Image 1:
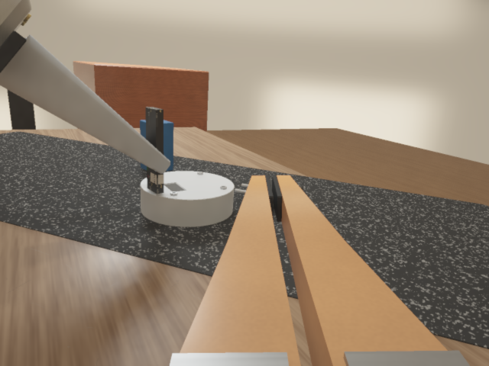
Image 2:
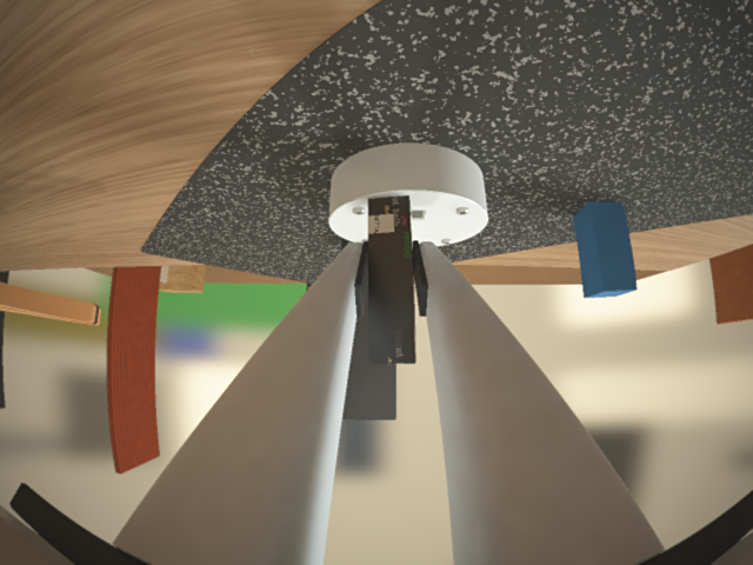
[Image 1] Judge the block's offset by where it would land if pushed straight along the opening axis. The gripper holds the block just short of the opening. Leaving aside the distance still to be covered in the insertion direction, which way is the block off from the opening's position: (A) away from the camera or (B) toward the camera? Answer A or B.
B
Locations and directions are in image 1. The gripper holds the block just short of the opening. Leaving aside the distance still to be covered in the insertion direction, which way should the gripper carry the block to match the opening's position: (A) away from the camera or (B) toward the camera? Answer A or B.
A
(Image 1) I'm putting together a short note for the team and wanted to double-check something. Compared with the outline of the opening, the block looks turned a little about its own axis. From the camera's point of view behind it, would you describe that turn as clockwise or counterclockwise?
Counterclockwise
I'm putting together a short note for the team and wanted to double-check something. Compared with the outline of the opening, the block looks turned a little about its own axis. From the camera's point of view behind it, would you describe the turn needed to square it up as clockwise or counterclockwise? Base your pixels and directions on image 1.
Clockwise
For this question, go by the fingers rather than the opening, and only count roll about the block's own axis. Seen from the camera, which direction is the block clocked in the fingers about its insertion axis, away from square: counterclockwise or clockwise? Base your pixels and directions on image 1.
counterclockwise
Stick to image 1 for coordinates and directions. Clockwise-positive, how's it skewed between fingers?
-8°
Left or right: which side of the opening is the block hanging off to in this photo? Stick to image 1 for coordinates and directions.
left
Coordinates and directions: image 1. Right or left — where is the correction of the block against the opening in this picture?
Right
